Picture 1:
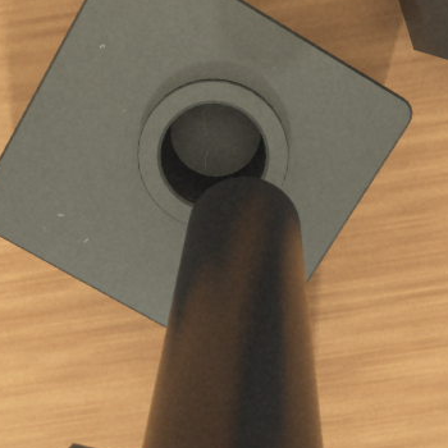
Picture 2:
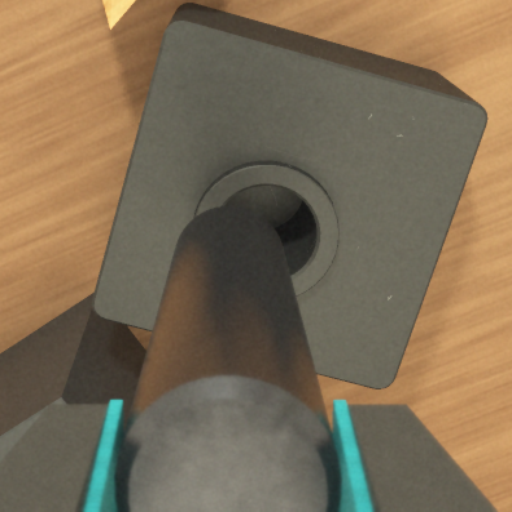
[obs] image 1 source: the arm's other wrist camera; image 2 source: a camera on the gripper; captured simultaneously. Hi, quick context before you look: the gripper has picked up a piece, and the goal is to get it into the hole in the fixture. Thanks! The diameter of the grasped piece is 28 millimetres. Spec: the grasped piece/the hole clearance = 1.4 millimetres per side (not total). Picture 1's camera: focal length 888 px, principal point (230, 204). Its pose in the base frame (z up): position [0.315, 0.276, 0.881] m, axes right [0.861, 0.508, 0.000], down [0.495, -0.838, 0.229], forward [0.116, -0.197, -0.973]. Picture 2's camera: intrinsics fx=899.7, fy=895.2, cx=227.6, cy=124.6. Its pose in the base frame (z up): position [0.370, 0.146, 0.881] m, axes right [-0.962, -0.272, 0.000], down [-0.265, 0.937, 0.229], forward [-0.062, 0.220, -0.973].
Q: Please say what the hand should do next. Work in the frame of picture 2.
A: Tilt the piece's back end 8° to the far side, pivoting on its tip. Shift the piece 1.04 cm right and 0.90 cm to the far side. Then guide it straight in.
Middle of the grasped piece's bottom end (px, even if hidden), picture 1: (244, 226)
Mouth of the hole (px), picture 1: (213, 156)
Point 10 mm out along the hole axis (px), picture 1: (212, 163)
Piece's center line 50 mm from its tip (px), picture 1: (239, 323)
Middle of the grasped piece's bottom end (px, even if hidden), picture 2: (229, 258)
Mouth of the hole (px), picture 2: (265, 235)
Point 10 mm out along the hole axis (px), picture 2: (267, 247)
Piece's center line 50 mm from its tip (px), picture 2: (228, 316)
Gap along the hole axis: 3.90 cm
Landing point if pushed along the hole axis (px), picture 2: (229, 209)
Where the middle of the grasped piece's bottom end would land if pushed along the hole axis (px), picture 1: (242, 193)
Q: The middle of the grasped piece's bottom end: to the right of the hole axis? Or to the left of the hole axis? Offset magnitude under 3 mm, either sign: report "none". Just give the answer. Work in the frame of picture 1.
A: Right
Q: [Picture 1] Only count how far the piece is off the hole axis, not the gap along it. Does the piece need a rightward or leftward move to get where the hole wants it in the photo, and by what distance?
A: Leftward, 8.5 mm
